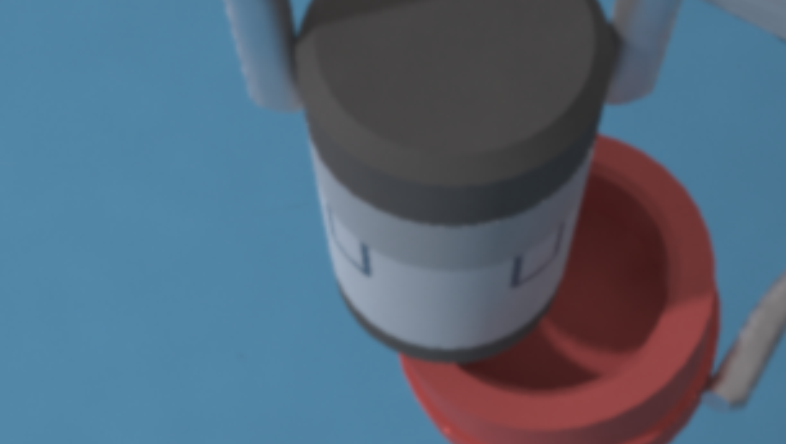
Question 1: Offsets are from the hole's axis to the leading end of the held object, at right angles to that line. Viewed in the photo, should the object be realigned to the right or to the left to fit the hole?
Right
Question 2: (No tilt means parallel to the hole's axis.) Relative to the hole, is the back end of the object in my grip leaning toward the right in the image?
Yes
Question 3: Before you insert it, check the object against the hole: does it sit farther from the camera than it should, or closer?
Farther
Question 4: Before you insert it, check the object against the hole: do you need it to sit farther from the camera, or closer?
Closer
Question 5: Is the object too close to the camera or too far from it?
Too far
